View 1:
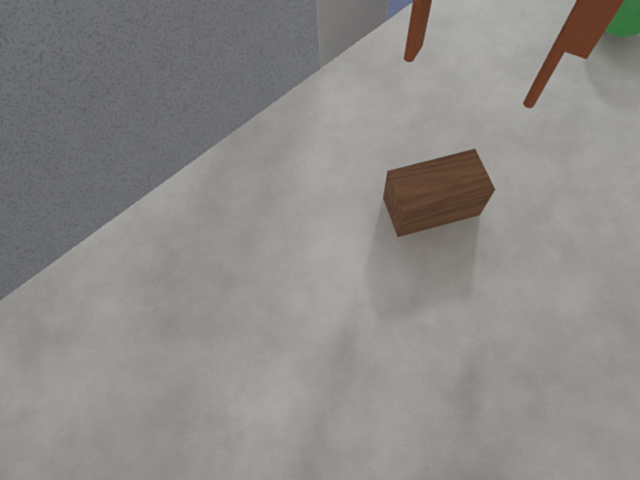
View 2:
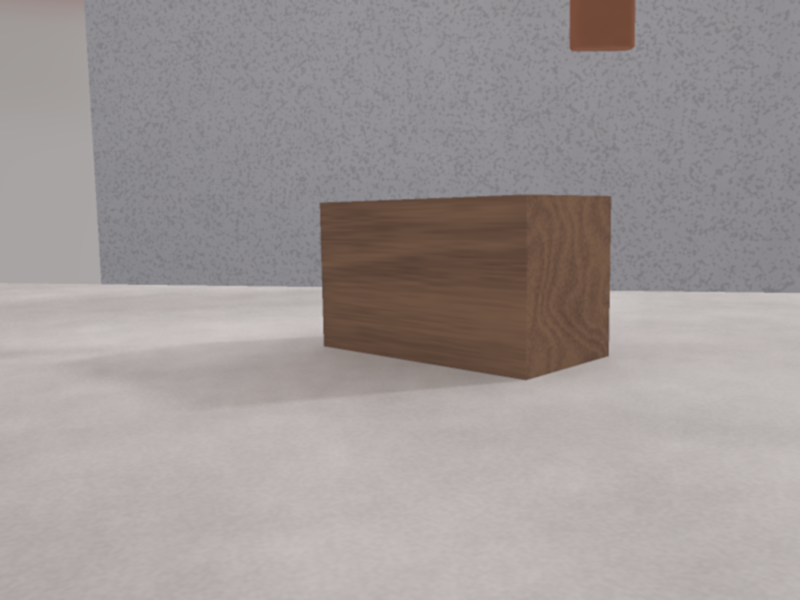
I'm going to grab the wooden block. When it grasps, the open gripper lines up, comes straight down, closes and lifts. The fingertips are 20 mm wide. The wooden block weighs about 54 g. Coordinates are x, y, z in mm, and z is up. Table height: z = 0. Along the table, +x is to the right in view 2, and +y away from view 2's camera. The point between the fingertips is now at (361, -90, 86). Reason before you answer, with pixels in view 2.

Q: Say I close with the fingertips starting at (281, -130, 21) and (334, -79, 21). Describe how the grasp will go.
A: Open fingertips: (332, 282) and (534, 263)
Their height above the table: 21 mm
Way in: clear.
The fingers overlap it by 18 mm from their tips.
Width at the pads: 34 mm
Once gripped, the pads press on it head-on.
Weight: about 54 g
Center of mass: (458, 276), 1 mm horizontally from the middle of where it's gripped
The pads can hold that.
Answer: It's held firmly, and lifts cleanly.
